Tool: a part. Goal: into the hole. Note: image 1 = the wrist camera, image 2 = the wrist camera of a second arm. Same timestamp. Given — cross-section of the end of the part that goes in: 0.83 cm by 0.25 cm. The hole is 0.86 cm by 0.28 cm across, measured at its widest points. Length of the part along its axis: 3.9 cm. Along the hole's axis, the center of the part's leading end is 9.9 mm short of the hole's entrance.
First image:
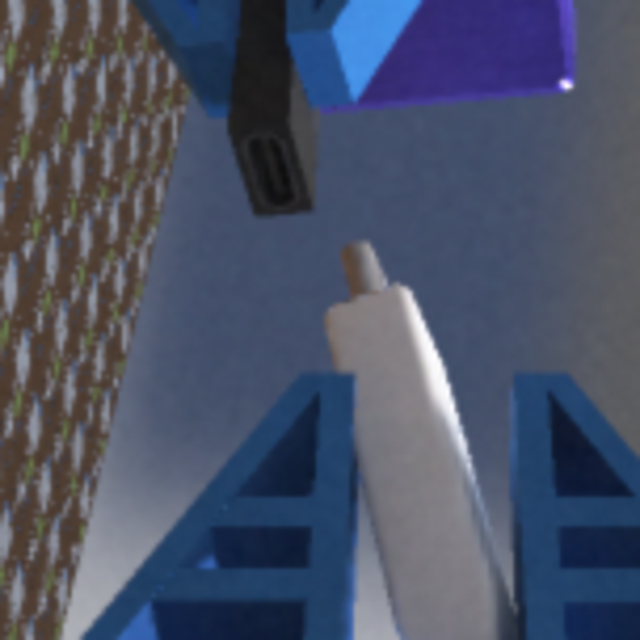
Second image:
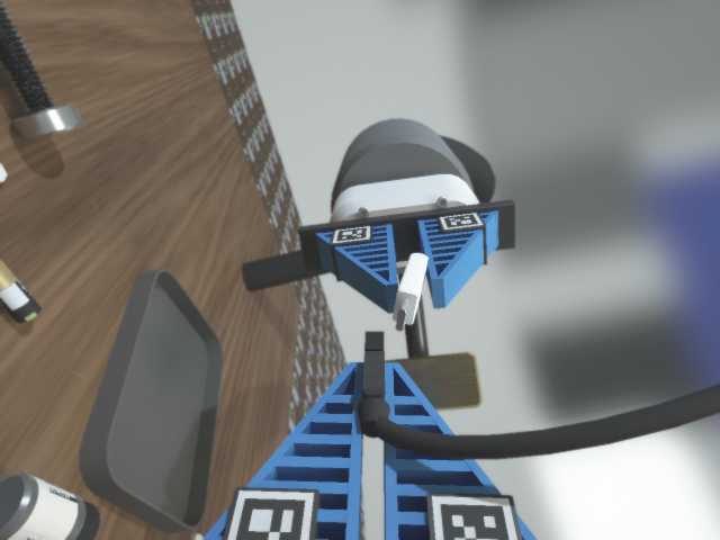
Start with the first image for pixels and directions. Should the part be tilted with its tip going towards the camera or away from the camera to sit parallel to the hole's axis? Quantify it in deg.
Towards, 3°
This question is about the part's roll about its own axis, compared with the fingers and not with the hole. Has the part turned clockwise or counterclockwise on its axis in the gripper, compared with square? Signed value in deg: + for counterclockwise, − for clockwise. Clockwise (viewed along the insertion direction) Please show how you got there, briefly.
Across its tip, its midline runs from [351, 277] to [380, 267]
Square in the fingers, that would run from [350, 274] to [381, 269]
So it's rolled about 15° counterclockwise
Answer: 15
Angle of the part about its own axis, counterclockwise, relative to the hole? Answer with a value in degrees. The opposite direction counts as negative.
7
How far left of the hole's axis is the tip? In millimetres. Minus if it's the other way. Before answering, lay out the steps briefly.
Tip at [365, 272], hole at [271, 171]
Gap along the axis ≈ 9.9 mm
Pushed straight in, it lands at [368, 181]
Its miss has a component of 97.2 px right
Scale that way ≈ 11.91 px/mm
Offset = 97.2 / 11.91 = 8.2 mm
Answer: -8.2
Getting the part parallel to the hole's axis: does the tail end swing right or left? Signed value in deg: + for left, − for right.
12
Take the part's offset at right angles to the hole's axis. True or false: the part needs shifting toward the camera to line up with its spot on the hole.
True
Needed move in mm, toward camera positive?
0.7 mm
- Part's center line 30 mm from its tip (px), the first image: [452, 602]
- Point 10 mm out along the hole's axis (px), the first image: [263, 262]
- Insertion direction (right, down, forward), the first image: [0.00, -0.67, 0.75]
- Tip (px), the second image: [400, 320]
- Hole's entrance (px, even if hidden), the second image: [374, 347]
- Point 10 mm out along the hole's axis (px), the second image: [374, 326]
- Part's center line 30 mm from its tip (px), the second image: [415, 274]
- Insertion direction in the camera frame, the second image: [-0.04, 0.47, -0.88]
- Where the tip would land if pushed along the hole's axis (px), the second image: [402, 340]
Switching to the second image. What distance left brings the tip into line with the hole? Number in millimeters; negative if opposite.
7.9
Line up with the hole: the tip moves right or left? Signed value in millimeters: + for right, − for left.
-7.9
